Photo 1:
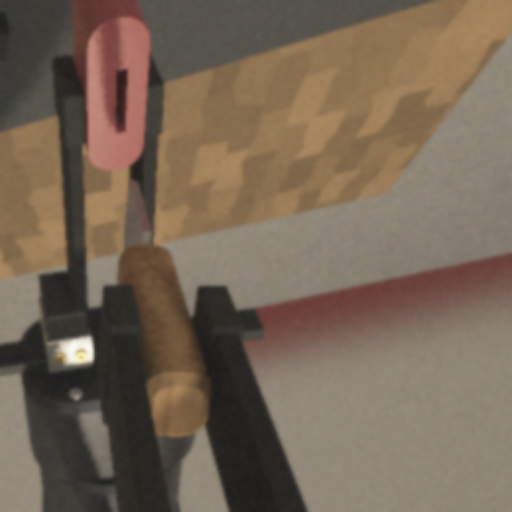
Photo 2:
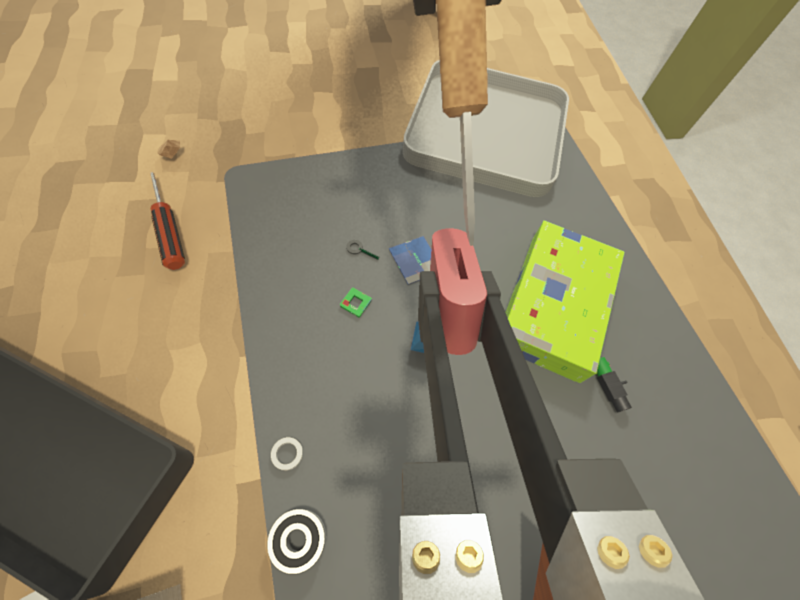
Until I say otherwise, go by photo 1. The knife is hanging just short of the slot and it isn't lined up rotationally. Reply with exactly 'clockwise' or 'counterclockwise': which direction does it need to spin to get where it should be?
counterclockwise
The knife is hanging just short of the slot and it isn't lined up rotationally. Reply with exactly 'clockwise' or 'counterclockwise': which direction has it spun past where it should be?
clockwise
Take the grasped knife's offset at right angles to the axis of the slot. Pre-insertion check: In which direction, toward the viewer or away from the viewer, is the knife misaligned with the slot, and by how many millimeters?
Away from the viewer, 17.7 mm
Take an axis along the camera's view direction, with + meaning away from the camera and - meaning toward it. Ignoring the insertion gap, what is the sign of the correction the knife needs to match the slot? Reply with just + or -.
-
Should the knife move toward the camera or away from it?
toward
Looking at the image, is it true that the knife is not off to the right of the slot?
Yes
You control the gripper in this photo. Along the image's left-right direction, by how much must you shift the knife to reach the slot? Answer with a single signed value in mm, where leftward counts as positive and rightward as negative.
-6.4 mm
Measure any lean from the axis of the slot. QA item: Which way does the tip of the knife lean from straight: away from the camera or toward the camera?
The tip leans 21.9° away from the camera.
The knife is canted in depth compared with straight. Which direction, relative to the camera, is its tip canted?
Away from the camera
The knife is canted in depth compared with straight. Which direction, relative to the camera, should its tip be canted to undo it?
Toward the camera
